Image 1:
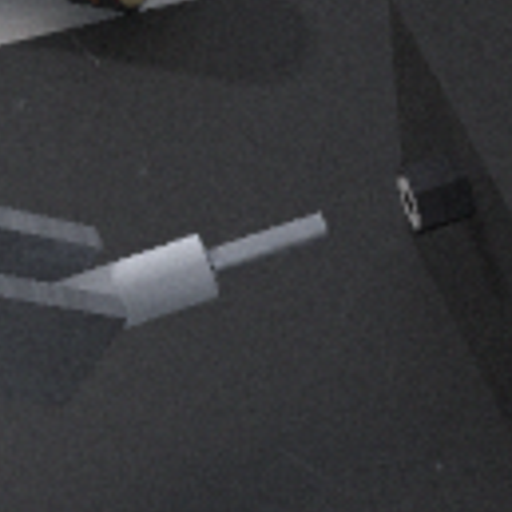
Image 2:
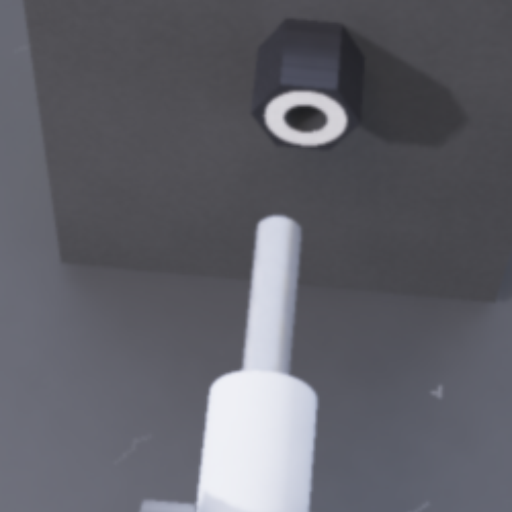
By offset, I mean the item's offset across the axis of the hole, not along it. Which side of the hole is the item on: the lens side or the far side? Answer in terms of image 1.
the far side
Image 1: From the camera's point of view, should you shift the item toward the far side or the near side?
The near side
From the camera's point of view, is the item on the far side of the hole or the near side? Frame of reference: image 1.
The far side
